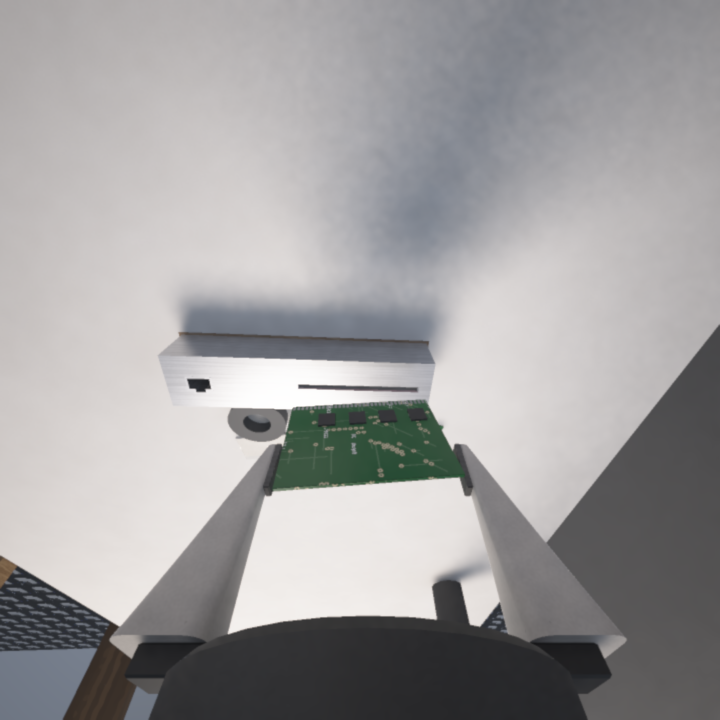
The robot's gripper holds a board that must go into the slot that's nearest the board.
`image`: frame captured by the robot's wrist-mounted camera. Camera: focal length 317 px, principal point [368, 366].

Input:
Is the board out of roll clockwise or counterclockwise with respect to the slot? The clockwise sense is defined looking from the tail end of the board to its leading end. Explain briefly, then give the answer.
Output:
Across its leading end, its midline runs from [295, 407] to [422, 400]
Matched to the slot, that would run from [295, 404] to [422, 403]
So it's rolled about 3° counterclockwise
Final answer: counterclockwise
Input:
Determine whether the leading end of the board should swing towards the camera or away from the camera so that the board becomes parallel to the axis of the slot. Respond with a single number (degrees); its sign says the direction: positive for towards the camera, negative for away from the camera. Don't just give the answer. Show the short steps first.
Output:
If it were straight, the board would be seen about 36° from end-on
It's seen about 30° from end-on
Its tail end leans 36 - 30 = 6° towards the camera, so its leading end points away from the camera
Final answer: +6
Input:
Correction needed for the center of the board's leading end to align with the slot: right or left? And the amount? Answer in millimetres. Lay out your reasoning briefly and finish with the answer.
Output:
Leading end at [360, 403], slot at [358, 388]
Gap along the axis ≈ 20.8 mm
Pushed straight in, it lands at [359, 381]
Its miss has a component of 1.0 px right
Scale that way ≈ 1.77 px/mm
Offset = 1.0 / 1.77 = 0.6 mm
Final answer: left, 0.6 mm
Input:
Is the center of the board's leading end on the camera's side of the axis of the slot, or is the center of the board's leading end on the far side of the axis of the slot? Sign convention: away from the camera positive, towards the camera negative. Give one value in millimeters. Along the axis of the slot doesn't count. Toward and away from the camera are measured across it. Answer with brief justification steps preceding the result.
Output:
Leading end at [360, 403], slot at [358, 388]
Gap along the axis ≈ 20.8 mm
Pushed straight in, it lands at [359, 381]
Its miss has a component of 6.4 px towards the camera
Scale that way ≈ 1.48 px/mm
Offset = 6.4 / 1.48 = 4.3 mm
Final answer: -4.3
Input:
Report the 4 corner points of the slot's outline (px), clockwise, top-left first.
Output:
[299, 384], [416, 388], [416, 391], [299, 388]
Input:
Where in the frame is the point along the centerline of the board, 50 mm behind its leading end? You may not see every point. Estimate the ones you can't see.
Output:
[369, 473]
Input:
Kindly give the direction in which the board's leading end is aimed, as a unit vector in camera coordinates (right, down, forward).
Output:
[-0.09, -0.39, 0.91]
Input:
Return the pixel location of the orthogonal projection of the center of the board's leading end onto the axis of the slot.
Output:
[359, 410]
